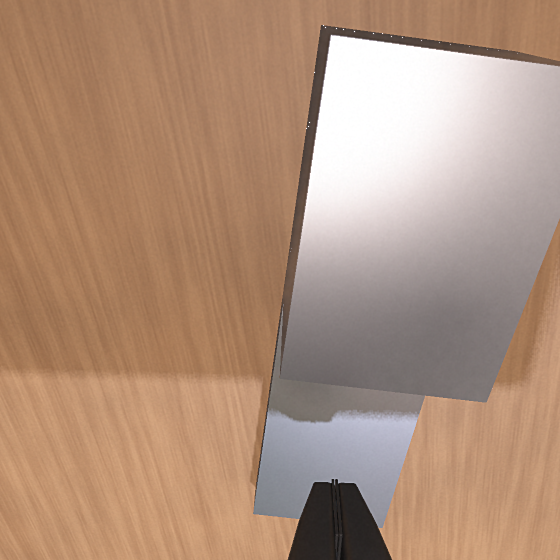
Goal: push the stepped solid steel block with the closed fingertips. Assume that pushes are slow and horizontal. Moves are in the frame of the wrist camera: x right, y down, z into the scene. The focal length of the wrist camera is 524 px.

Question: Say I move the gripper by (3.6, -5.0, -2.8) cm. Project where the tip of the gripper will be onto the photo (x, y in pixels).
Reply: (539, 295)

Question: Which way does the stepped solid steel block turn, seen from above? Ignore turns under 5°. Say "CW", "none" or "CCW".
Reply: CCW

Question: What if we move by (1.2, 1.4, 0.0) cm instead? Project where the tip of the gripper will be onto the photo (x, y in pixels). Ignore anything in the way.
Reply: (380, 557)
